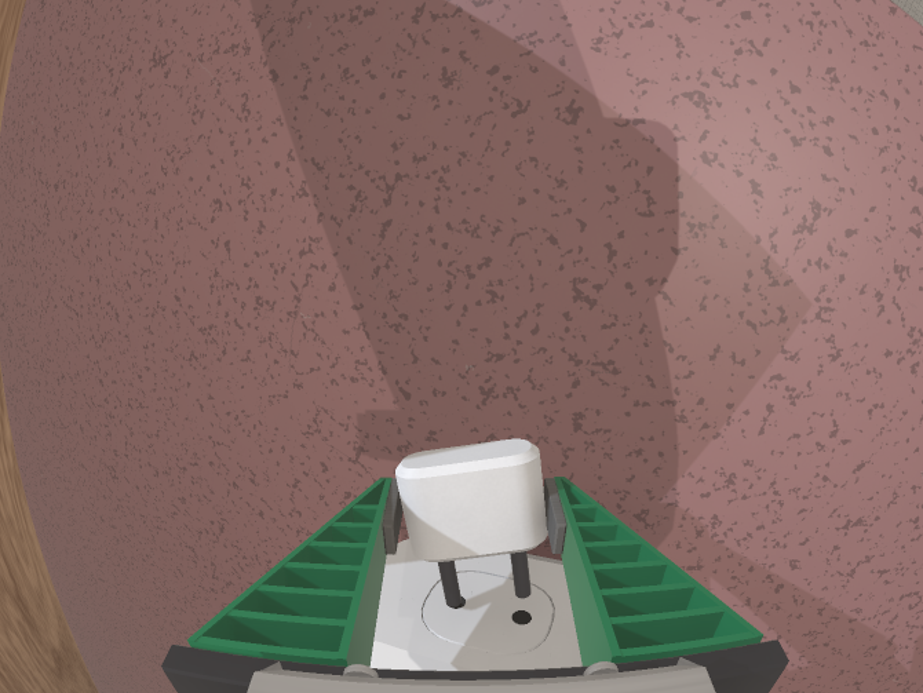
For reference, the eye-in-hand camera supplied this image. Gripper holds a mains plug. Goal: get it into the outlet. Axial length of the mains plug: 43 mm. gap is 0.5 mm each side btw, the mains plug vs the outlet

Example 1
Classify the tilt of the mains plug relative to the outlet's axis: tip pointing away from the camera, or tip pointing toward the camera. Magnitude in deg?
toward, 9.5 degrees
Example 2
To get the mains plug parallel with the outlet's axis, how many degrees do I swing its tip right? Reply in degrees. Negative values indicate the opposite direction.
-9.2
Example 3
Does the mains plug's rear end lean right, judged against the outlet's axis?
no
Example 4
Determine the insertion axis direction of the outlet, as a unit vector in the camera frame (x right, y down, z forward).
[0.00, 0.90, 0.44]
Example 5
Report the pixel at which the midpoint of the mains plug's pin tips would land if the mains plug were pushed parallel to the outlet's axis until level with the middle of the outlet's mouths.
(488, 609)
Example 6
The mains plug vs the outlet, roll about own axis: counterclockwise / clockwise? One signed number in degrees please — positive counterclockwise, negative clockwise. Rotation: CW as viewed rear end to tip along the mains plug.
19.5
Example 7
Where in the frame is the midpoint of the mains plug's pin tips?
(488, 599)
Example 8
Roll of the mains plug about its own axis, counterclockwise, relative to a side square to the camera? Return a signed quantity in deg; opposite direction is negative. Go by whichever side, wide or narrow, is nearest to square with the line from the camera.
-3.5
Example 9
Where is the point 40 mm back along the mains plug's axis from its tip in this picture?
(467, 464)
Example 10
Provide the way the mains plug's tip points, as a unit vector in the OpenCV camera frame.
[0.15, 0.95, 0.27]
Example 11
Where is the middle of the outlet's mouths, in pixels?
(488, 609)
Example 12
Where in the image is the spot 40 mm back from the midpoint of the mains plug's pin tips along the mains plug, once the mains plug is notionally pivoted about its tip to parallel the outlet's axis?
(493, 476)
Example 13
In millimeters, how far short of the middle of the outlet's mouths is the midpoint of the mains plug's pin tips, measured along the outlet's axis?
4.0 mm
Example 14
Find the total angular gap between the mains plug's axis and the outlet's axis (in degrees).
13.2 degrees
